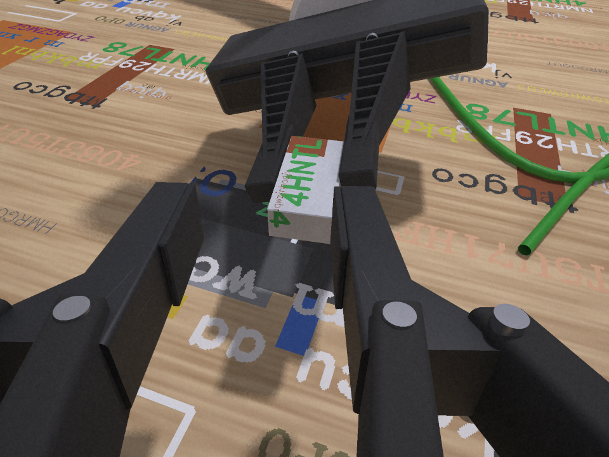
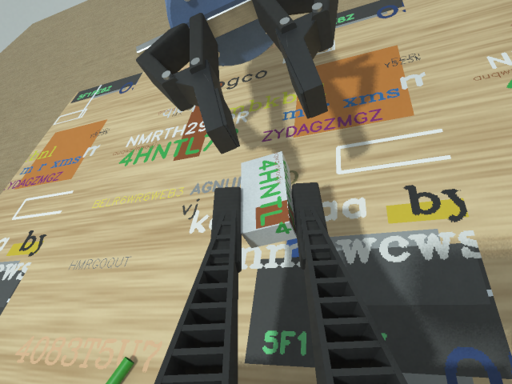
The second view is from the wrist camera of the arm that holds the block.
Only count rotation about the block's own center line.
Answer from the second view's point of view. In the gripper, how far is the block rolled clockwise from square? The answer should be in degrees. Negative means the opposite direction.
-17.1
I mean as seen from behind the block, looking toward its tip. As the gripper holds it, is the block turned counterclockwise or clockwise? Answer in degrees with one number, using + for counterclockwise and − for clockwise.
+17.1
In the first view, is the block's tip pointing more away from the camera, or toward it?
Toward
